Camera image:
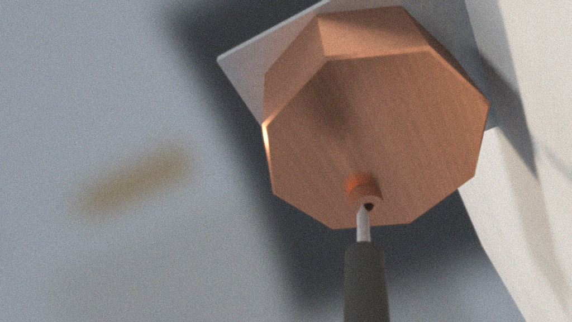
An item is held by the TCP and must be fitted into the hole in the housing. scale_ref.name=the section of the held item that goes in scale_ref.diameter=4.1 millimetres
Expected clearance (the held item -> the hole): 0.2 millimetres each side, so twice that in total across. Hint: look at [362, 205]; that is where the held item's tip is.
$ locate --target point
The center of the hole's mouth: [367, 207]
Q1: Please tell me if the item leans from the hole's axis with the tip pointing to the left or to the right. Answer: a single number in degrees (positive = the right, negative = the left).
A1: 6.3
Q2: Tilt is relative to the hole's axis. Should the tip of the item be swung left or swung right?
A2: It should be swung left.
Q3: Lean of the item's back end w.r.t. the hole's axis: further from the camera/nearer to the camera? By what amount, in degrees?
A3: nearer, 8.8°
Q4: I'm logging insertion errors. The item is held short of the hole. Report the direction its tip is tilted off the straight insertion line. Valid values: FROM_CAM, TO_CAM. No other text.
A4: FROM_CAM
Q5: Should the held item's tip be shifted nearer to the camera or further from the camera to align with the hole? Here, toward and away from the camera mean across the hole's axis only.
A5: further
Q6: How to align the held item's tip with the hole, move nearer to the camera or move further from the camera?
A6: further
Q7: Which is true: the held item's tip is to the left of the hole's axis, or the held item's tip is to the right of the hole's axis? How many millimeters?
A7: left, 2 mm
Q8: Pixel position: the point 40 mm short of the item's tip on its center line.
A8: [365, 289]
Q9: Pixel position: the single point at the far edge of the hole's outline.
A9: [368, 212]
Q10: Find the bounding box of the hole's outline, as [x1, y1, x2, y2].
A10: [361, 203, 374, 212]
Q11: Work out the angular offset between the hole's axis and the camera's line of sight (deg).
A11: 45.0°
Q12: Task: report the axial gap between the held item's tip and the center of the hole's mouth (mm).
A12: 2 mm
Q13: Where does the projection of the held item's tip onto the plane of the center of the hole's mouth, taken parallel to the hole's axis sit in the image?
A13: [361, 201]
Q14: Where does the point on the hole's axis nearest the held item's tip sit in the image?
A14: [368, 211]
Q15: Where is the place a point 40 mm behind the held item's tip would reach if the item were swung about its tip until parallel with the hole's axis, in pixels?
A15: [384, 301]
